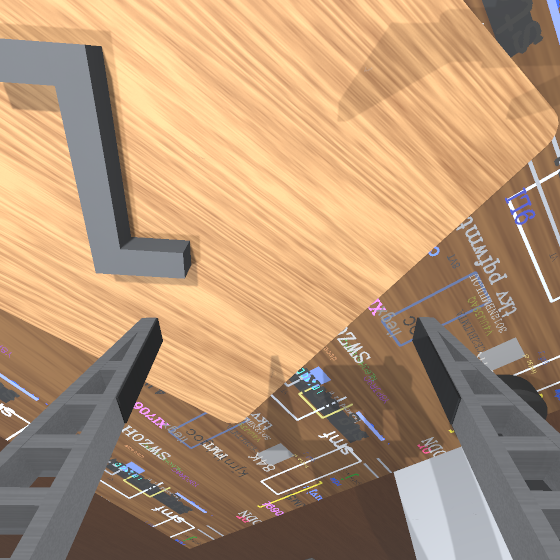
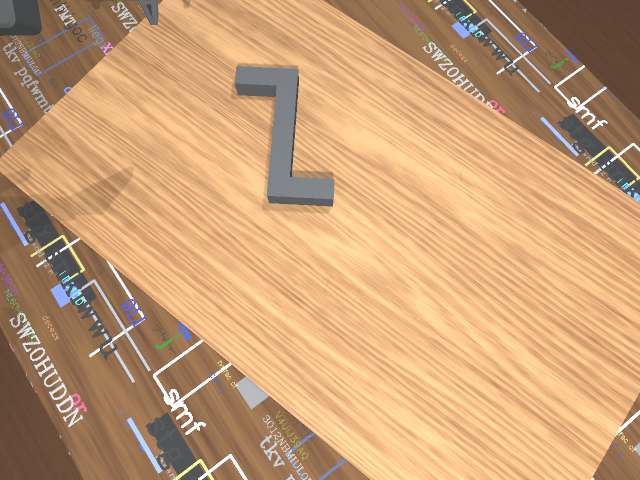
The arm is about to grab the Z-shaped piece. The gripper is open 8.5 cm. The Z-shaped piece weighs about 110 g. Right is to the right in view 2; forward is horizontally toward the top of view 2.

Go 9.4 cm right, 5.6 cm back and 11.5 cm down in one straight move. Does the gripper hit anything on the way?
No.
